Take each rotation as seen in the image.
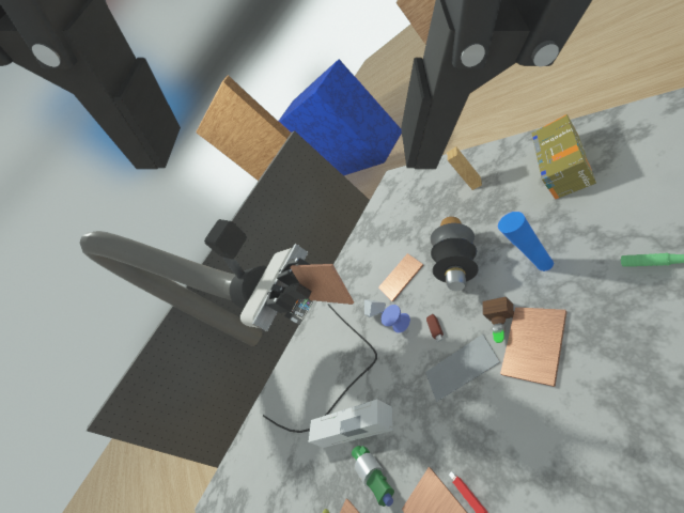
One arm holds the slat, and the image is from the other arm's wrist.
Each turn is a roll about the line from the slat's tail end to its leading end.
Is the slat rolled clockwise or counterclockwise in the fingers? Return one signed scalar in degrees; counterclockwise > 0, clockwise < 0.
-23
